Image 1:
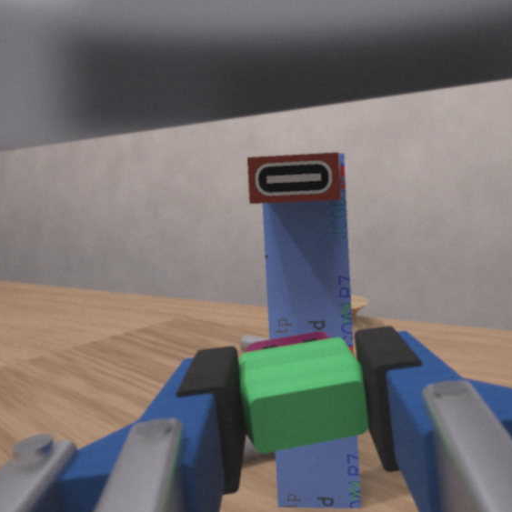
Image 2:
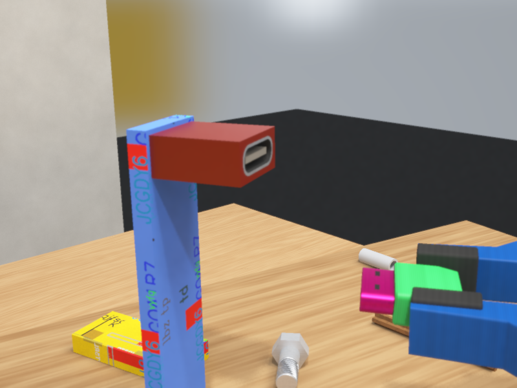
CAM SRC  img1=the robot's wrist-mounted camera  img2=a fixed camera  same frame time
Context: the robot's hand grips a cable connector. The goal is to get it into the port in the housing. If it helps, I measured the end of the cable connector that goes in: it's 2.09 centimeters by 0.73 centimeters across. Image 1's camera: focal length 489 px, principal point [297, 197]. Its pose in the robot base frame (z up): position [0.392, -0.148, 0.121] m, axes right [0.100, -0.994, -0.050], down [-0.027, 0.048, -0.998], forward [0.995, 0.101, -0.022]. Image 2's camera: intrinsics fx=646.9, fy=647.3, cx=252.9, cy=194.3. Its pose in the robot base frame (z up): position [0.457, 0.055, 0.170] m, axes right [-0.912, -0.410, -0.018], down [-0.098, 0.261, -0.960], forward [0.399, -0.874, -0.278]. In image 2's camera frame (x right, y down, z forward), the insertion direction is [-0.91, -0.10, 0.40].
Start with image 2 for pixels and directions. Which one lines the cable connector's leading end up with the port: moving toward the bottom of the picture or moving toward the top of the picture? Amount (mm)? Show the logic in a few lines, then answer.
Leading end at [360, 288], port at [258, 155]
Gap along the axis ≈ 35.0 mm
Pushed straight in, it lands at [261, 272]
Its miss has a component of 116.0 px toward the bottom of the picture
Scale that way ≈ 3.0 px/mm
Offset = 116.0 / 3.0 = 38.7 mm
=> up, 38.7 mm
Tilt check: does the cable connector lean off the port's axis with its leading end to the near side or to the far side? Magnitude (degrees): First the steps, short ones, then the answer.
Leading end at [360, 288]
10 mm back along its center line: [392, 292]
If it were straight, that would be at [391, 293]
The difference has a component of 1.6 px to the far side
At about 0.65 px/mm, that's 1.6 / 0.65 = 2.5 mm
Its tail end leans asin(2.5 / 10) = 14° that way, so its leading end points to the near side
=> near side, 14°
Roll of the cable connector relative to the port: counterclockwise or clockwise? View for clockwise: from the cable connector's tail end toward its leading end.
counterclockwise
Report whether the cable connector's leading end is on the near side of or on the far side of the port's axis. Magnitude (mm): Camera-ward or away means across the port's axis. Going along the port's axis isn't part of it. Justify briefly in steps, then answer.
Leading end at [360, 288], port at [258, 155]
Gap along the axis ≈ 35.0 mm
Pushed straight in, it lands at [261, 272]
Its miss has a component of 16.7 px to the far side
Scale that way ≈ 1.16 px/mm
Offset = 16.7 / 1.16 = 14.4 mm
=> far side, 14.4 mm
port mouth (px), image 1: [293, 178]
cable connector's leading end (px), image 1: [288, 351]
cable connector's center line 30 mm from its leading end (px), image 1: [309, 415]
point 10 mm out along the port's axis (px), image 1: [289, 177]
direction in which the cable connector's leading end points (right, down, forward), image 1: [-0.14, -0.07, 0.99]
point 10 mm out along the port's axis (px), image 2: [287, 157]
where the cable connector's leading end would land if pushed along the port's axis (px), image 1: [302, 312]
